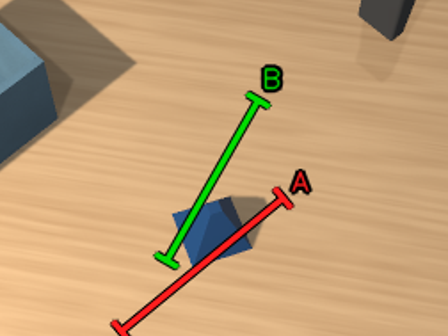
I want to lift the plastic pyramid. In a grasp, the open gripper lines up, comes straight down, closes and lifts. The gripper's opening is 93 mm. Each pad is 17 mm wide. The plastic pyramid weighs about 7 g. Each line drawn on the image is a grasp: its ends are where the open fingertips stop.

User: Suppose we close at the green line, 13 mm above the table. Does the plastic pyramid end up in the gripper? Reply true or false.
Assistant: false
